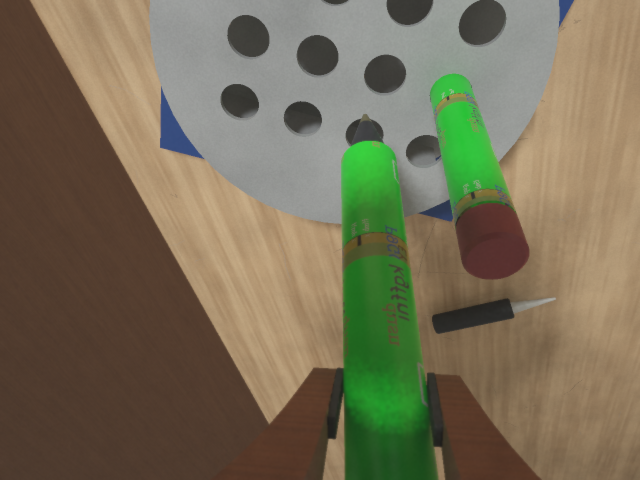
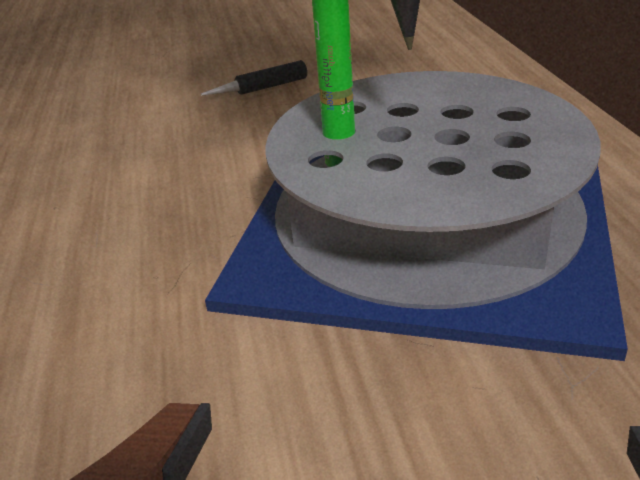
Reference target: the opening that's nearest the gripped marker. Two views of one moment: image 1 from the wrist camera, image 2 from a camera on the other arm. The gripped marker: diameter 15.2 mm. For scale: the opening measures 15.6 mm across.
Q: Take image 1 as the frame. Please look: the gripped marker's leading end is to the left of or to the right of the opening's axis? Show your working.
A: Leading end at x=365, y=115, opening at x=385, y=75
Gap along the axis ≈ 40.5 mm
Pushed straight in, it lands at x=367, y=65
Its miss has a component of 17.6 px to the left
Scale that way ≈ 2.72 px/mm
Offset = 17.6 / 2.72 = 6.5 mm
Answer: left
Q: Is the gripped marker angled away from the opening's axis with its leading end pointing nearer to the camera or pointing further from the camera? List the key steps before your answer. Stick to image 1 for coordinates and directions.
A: If it were straight, the gripped marker would be seen about 26° from end-on
It's seen about 34° from end-on
Its back end leans 34 - 26 = 8° further from the camera, so its leading end points nearer to the camera
Answer: nearer
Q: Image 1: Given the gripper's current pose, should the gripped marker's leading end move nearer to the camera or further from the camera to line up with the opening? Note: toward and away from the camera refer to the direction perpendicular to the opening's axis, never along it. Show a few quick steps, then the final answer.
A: Image 1: leading end at x=365, y=115, opening at x=385, y=75
Image 2: leading end at x=409, y=49, opening at x=394, y=134
Let g be the gap along the axis, d the offset away from image 1's camera, and s the offset to the right in image 1
s ≈ -6.5 mm
In image 1 it looks 11.1 mm out along the axis: 0.37 g + 0.93 d + 0.04 s = 11.1
In image 2 it looks 34.7 mm out along the axis: 0.89 g + 0.45 d - 0.06 s = 34.7
Solving: g = 40.5 mm, d = -3.9 mm
Answer: further
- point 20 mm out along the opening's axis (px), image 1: x=385, y=98
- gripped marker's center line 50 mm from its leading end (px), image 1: x=373, y=239
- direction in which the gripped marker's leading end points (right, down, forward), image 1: [0.02, -0.75, 0.66]
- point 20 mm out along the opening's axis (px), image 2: x=393, y=93
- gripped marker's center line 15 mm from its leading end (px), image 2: x=406, y=12
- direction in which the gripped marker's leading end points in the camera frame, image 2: [0.15, 0.88, 0.45]
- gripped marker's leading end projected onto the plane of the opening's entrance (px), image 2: x=409, y=136
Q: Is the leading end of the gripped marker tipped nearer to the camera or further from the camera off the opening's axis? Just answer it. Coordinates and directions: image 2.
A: nearer
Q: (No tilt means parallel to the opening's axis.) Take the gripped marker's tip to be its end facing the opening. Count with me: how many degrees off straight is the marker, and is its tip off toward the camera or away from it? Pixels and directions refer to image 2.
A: 8 degrees, toward the camera.
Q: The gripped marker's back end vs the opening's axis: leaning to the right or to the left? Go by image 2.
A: left
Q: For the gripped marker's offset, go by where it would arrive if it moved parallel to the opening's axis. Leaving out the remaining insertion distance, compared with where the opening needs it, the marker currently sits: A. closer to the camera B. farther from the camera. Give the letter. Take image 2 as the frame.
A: A
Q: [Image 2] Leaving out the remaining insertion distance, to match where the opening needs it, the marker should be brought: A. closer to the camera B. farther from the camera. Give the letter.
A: B
